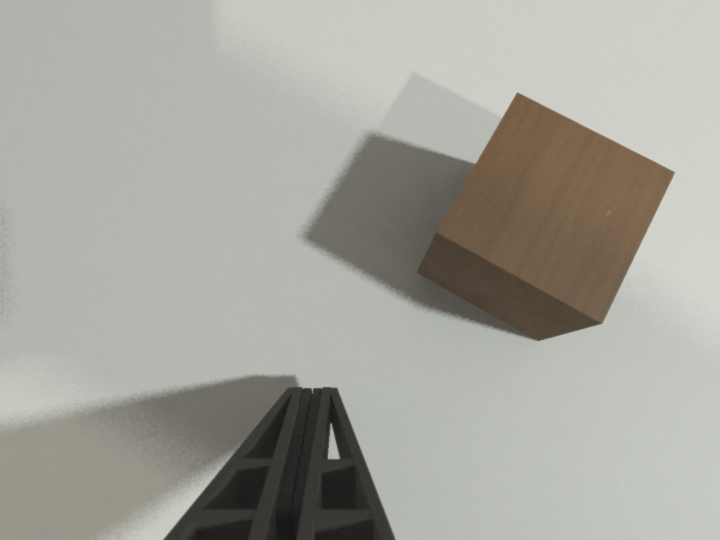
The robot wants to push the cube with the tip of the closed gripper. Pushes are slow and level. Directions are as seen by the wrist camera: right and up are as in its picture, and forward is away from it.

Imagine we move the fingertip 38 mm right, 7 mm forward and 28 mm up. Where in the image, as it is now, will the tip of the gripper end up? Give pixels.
(482, 269)

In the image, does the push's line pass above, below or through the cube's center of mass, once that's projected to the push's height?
Through it

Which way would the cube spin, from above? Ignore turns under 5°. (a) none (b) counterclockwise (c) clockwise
a

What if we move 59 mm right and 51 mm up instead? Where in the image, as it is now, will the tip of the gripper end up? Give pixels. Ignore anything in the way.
(587, 165)

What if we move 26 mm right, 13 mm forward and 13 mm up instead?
(426, 333)

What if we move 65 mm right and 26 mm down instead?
(612, 520)
